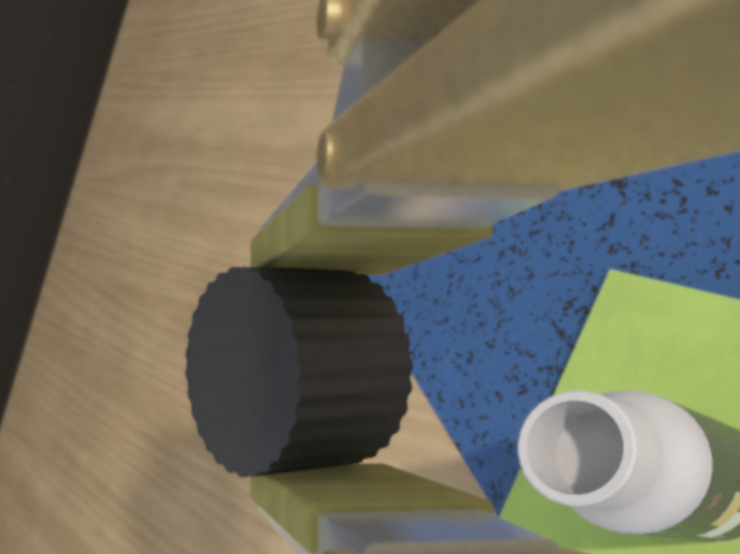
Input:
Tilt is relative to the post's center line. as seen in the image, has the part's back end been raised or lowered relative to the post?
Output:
it's been lowered.
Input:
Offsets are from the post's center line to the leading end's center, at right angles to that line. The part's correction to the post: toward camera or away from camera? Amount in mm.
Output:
Toward camera, 4.4 mm.
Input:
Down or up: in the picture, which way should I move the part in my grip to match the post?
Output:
down
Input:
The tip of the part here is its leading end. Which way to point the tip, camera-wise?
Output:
Away from the camera.
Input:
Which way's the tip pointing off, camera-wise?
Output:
Toward the camera.
